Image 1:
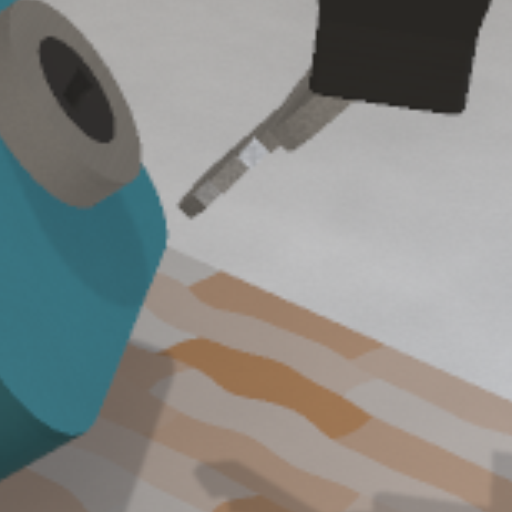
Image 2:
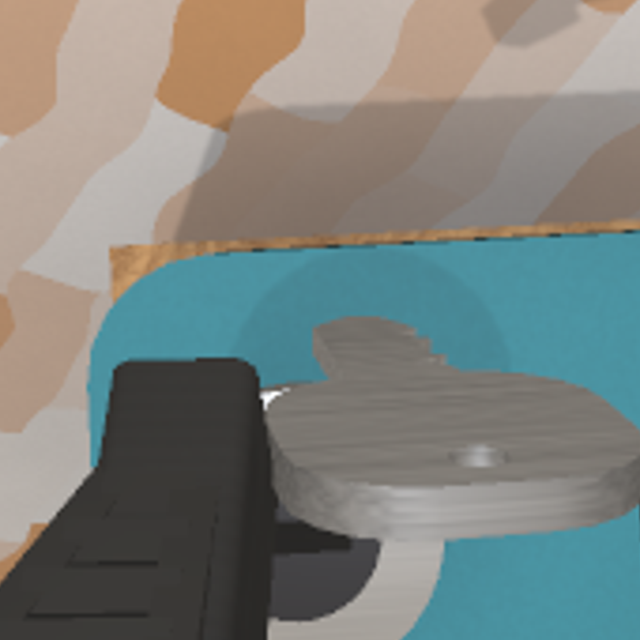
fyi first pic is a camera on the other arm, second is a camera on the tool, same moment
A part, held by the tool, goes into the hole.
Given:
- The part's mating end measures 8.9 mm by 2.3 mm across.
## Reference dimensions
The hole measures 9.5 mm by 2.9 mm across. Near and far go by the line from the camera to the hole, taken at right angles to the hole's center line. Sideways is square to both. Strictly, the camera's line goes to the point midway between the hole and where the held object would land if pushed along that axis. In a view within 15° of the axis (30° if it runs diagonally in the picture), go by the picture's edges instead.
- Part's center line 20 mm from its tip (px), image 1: (293, 114)
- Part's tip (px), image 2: (359, 329)
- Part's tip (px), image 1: (187, 207)
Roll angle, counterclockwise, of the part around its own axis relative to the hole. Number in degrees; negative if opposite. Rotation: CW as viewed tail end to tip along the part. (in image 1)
-3
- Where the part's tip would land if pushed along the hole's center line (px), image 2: (360, 325)
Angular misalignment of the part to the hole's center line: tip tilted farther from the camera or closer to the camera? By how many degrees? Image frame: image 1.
Farther, 14°
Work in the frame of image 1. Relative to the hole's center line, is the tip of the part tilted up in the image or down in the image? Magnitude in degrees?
Down, 8°
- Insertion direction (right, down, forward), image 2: [-0.07, 0.00, 1.00]
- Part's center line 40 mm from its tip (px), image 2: (485, 490)
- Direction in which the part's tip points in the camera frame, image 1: [-0.63, 0.42, 0.66]
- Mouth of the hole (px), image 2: (296, 537)
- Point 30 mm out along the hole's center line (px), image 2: (274, 621)
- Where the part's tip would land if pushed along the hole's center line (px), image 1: (154, 227)
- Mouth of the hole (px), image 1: (77, 90)
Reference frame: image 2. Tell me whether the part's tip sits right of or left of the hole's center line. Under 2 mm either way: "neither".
Right
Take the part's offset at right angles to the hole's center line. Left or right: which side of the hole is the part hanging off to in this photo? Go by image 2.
right
